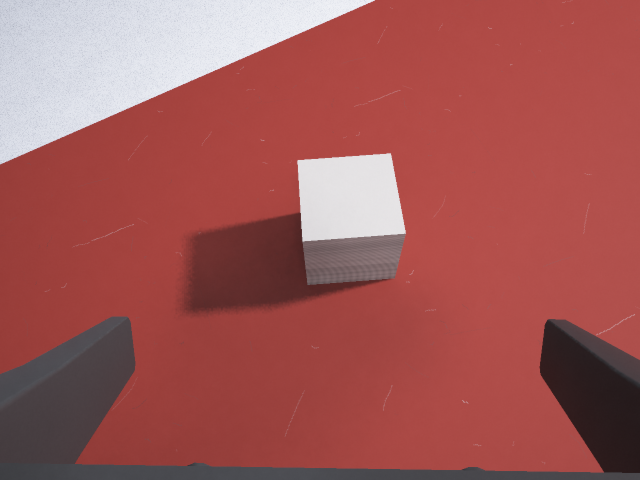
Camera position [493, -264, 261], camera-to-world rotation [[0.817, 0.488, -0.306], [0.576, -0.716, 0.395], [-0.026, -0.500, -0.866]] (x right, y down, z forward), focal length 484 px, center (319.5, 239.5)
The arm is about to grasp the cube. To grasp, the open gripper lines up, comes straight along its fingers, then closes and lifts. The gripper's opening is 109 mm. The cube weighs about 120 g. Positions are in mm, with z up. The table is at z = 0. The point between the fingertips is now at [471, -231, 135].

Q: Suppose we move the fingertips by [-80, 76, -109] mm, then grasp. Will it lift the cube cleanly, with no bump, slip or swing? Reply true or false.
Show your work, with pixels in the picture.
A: Open fingertips: [201, 220] and [390, 220]
Their height above the table: 26 mm
Way in: a finger hits the cube at [398, 234].
Answer: false
